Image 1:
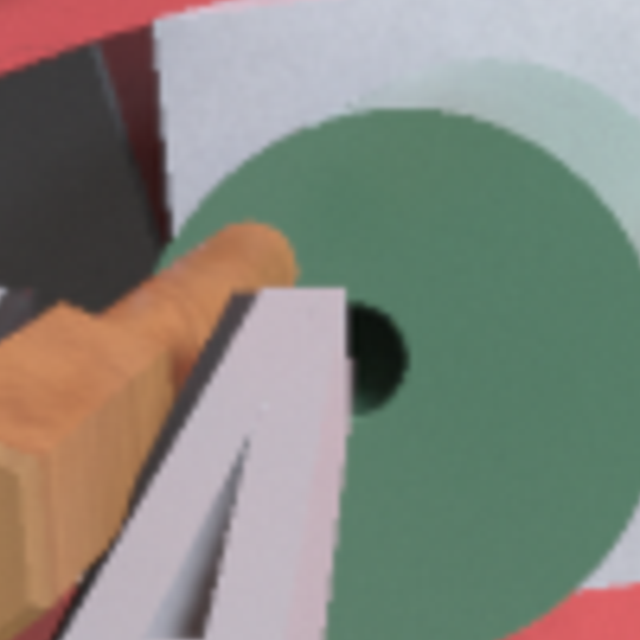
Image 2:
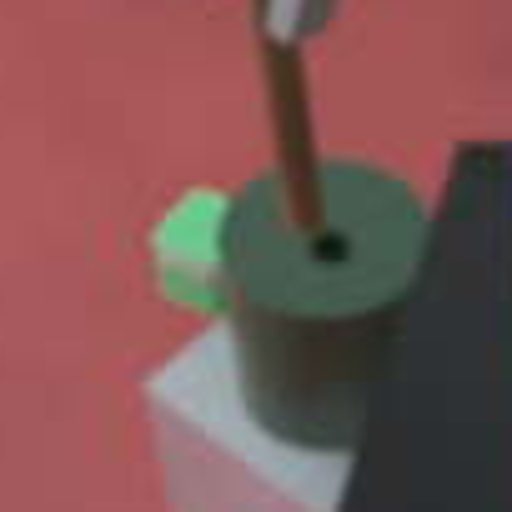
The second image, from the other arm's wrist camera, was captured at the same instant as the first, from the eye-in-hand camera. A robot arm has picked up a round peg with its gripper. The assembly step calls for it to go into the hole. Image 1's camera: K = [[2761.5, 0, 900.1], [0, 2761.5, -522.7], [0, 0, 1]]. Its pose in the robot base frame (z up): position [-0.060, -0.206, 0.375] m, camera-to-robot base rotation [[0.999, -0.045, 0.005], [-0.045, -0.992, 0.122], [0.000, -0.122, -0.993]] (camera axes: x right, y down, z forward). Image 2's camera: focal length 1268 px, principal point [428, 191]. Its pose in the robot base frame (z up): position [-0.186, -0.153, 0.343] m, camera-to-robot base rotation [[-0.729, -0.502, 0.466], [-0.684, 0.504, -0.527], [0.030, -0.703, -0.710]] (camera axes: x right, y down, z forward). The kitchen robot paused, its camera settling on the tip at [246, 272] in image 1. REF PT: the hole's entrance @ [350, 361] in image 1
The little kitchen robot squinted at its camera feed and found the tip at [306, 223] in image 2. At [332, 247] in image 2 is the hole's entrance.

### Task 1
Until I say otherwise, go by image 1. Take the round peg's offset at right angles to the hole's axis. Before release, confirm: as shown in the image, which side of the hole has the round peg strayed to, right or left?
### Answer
Left

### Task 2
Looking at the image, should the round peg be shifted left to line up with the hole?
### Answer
No

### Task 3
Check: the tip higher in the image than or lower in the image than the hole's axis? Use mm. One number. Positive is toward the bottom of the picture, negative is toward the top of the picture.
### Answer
-7.1

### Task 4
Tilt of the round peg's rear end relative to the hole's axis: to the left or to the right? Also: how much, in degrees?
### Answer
4° right

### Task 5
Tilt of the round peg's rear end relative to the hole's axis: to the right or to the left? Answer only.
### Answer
Right

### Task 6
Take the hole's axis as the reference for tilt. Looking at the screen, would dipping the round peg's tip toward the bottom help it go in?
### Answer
No

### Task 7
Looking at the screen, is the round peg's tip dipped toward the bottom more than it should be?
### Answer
Yes
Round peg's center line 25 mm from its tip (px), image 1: [160, 346]
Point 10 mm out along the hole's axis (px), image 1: [314, 396]
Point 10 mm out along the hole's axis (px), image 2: [330, 198]
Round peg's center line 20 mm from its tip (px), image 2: [288, 107]
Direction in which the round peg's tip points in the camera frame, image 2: [0.04, 0.73, 0.69]
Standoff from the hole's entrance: 12.7 mm
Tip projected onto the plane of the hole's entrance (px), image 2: [309, 285]
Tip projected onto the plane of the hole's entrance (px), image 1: [297, 237]

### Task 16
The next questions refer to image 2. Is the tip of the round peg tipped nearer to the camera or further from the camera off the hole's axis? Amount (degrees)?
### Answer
2° nearer
